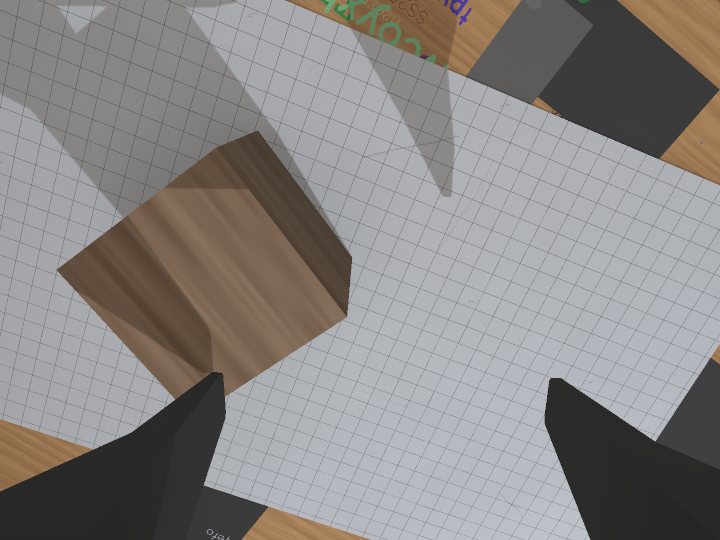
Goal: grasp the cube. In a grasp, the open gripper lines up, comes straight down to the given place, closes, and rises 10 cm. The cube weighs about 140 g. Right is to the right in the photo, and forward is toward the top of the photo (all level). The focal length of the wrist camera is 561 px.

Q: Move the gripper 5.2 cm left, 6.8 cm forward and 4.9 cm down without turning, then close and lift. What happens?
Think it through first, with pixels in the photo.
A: Open fingertips: (92, 143) and (370, 147)
Their height above the table: 2.3 cm
Way in: clear.
The fingers overlap it by 3.9 cm from their tips.
They meet a corner or a slope.
That's too steep for friction to hold.
Answer: It slips out as the fingers close.
